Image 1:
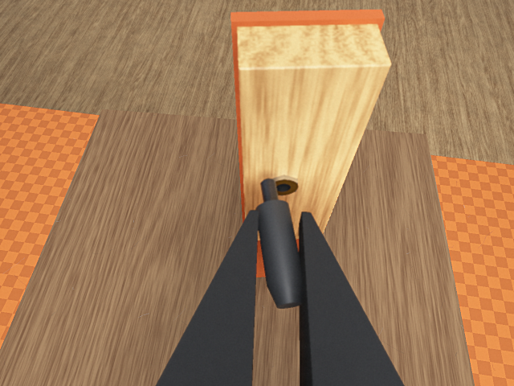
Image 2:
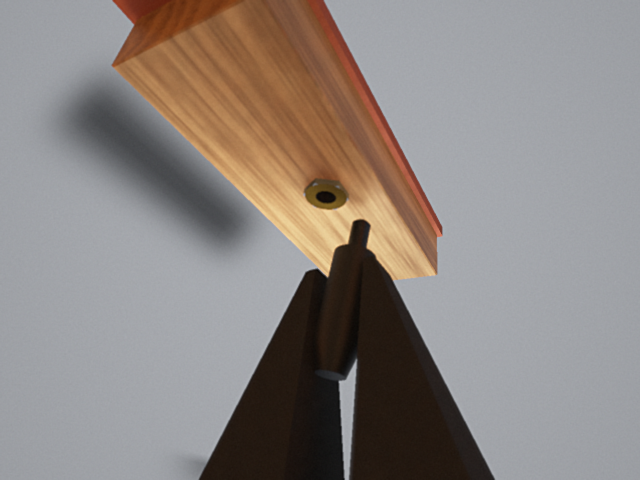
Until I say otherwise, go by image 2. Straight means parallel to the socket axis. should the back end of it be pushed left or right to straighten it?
right

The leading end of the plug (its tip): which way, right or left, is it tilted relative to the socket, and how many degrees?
Right, 5°

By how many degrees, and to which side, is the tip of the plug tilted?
5° to the right

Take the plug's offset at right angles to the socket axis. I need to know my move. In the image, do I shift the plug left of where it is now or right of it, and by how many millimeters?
Left of it, 11 mm

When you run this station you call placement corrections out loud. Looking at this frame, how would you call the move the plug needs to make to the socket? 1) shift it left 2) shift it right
1

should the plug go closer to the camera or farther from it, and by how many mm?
closer to the camera, 6 mm

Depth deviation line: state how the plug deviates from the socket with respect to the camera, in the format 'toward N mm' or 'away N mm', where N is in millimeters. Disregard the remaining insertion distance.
away 6 mm
